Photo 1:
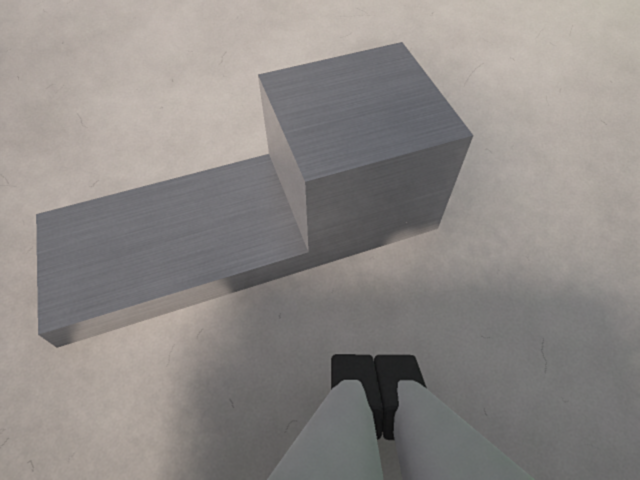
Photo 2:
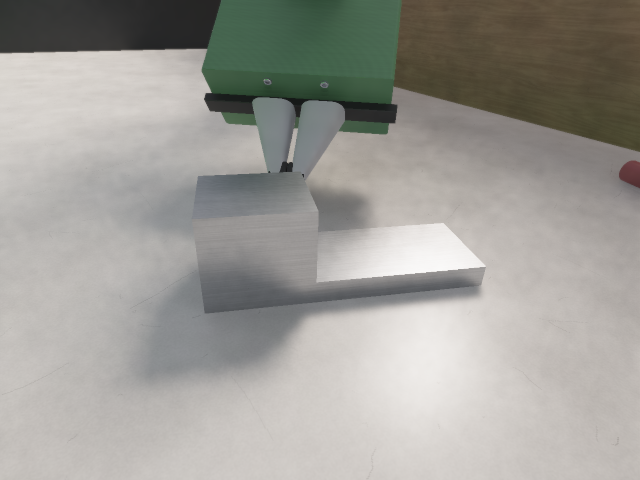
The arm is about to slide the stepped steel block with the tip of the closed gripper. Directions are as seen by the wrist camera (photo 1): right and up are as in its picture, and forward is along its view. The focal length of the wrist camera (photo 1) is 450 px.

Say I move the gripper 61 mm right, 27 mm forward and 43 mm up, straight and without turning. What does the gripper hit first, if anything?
Nothing
